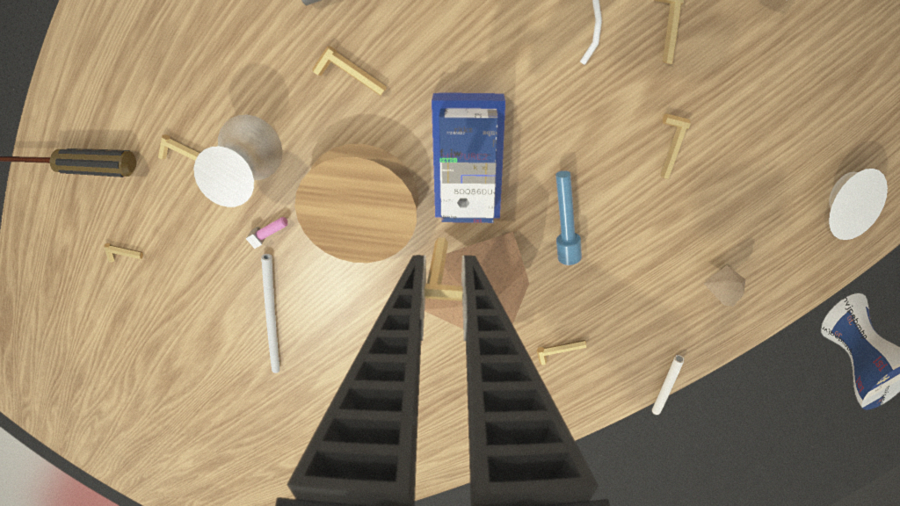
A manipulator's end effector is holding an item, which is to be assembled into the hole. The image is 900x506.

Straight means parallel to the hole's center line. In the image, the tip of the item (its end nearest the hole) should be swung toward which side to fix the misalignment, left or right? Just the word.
left

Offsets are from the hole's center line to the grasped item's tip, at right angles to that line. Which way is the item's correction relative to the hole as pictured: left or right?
Right

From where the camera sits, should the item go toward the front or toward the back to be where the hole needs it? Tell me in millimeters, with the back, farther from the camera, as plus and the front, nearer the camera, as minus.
-1.2 mm
